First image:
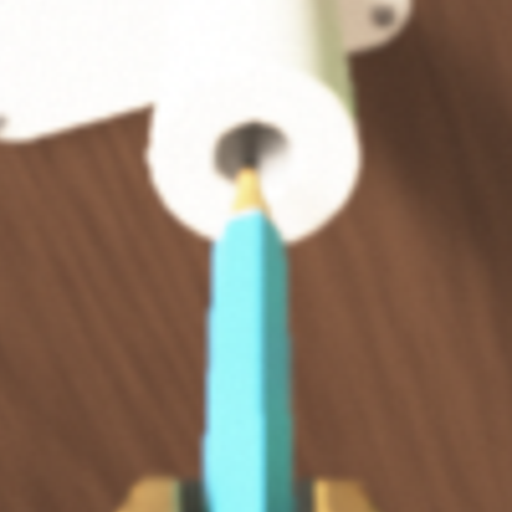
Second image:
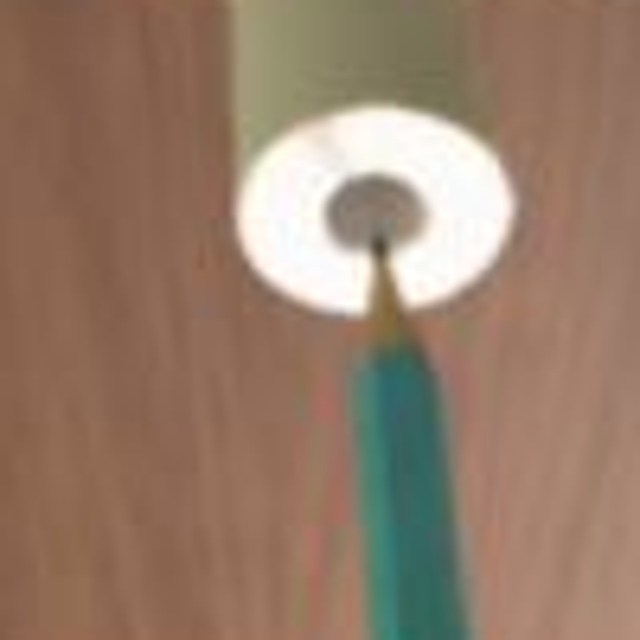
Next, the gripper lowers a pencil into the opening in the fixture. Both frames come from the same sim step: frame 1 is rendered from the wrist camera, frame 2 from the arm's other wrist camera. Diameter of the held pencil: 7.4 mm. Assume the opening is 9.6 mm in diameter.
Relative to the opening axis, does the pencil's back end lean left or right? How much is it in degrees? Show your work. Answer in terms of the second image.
Leading end at (378, 235)
30 mm back along its center line: (404, 486)
If it were straight, that would be at (404, 486)
The difference has a component of 0.0 px right
At about 12.84 px/mm, that's 0.0 / 12.84 = 0.0 mm
Its back end leans asin(0.0 / 30) = 0° that way
Answer: 0 degrees

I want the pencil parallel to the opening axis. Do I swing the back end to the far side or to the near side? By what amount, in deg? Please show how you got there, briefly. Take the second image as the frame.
If it were straight, the pencil would be seen about 41° from end-on
It's seen about 41° from end-on
Its back end leans 41 - 41 = 0°
Answer: 0 degrees
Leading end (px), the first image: (250, 161)
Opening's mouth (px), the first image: (255, 159)
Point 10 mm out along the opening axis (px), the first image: (255, 201)
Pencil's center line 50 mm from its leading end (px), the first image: (249, 433)
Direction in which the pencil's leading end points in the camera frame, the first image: [0.00, -0.70, 0.71]
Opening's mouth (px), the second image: (373, 215)
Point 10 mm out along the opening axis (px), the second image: (382, 290)
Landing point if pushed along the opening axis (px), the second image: (376, 223)
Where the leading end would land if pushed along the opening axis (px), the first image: (250, 154)

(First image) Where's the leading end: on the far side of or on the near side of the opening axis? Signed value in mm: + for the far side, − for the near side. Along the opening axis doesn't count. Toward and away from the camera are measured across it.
-0.8
